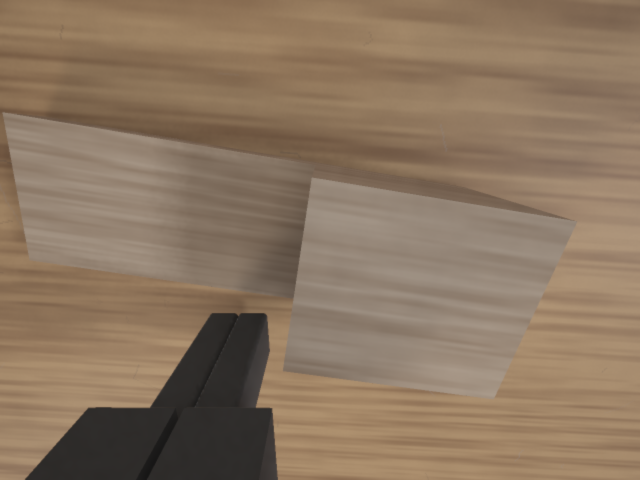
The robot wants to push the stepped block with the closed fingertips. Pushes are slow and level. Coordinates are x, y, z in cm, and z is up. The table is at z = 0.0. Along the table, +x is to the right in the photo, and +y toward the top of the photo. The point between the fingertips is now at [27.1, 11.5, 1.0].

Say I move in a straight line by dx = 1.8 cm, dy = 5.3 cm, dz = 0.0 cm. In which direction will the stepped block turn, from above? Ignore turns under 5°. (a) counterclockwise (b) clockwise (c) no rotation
b

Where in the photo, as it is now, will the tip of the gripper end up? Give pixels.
[276, 216]

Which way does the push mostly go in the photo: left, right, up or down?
up

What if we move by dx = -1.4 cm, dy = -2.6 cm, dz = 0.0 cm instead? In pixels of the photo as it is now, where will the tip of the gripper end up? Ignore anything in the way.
[216, 379]

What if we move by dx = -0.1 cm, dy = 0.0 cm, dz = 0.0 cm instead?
[237, 333]

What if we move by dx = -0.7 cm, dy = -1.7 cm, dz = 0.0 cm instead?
[228, 363]

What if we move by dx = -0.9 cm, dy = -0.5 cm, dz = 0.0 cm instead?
[222, 341]
